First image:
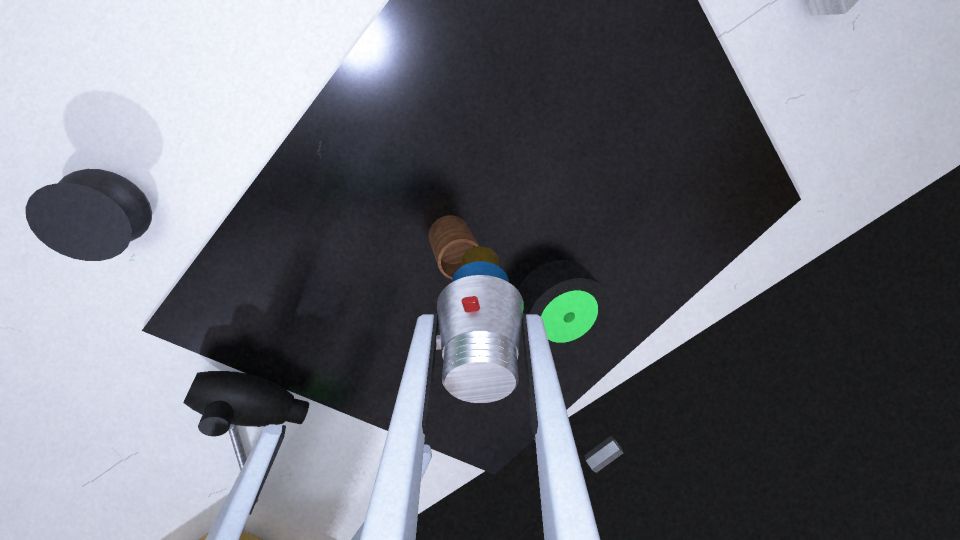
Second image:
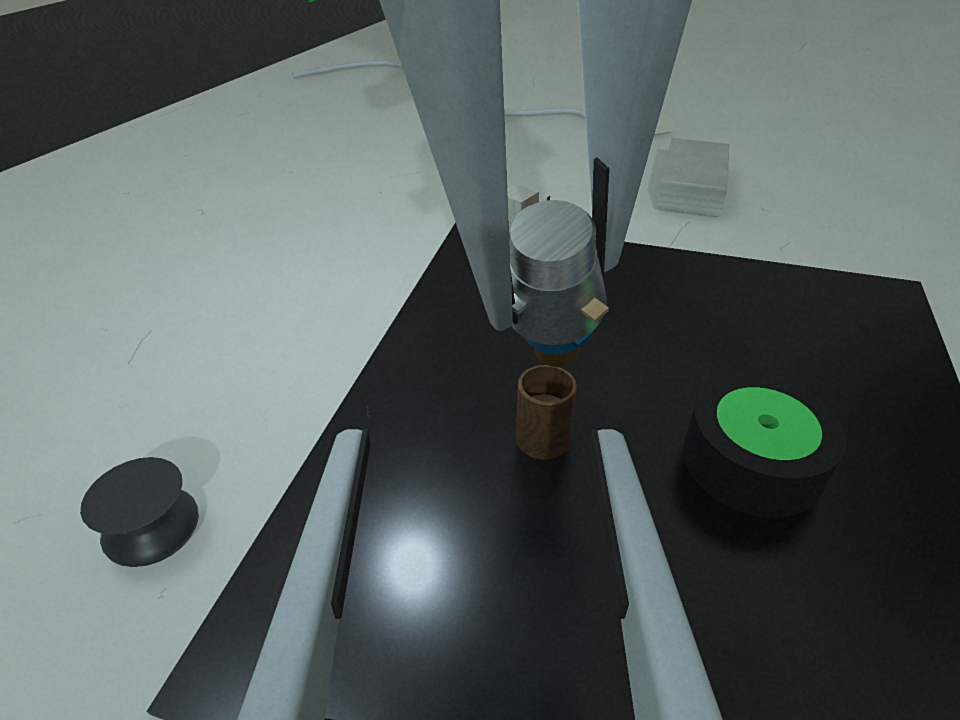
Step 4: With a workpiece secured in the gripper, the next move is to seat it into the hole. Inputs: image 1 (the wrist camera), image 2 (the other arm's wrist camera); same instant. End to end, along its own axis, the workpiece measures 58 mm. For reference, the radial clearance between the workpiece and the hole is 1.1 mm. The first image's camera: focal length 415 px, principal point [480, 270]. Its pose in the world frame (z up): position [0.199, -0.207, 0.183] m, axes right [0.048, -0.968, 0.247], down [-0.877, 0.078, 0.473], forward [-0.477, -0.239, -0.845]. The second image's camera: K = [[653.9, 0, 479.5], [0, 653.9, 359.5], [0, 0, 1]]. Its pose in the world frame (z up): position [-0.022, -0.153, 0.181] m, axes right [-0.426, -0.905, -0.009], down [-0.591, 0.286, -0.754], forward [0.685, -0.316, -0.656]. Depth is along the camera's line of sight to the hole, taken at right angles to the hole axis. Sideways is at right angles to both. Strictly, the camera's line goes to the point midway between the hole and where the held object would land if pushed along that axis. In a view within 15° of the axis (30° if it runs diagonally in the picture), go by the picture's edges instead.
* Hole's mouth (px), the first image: [460, 260]
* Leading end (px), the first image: [480, 260]
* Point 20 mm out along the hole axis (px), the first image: [471, 283]
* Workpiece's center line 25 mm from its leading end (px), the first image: [480, 304]
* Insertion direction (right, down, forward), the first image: [-0.25, -0.47, 0.85]
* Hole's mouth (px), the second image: [547, 383]
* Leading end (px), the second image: [557, 348]
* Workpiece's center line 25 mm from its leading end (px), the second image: [554, 304]
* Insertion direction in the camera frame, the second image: [0.01, 0.75, 0.66]
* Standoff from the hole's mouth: 10.0 mm
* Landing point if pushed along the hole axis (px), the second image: [555, 370]
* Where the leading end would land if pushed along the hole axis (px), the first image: [474, 249]

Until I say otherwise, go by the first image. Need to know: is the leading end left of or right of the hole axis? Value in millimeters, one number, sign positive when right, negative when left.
7.2

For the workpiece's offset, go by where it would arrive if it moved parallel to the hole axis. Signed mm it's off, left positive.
-7.2 mm

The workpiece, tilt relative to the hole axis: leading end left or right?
Right

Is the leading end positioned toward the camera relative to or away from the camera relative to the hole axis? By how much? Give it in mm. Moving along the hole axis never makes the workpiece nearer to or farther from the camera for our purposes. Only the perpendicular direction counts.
1.7 mm toward

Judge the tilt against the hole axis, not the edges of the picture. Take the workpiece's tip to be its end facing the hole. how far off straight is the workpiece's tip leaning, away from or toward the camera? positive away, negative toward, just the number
-6°

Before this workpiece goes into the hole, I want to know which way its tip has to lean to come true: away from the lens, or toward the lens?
Away from the lens

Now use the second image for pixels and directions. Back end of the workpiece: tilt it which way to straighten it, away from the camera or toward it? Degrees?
Away from the camera, 18°

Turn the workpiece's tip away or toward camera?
toward
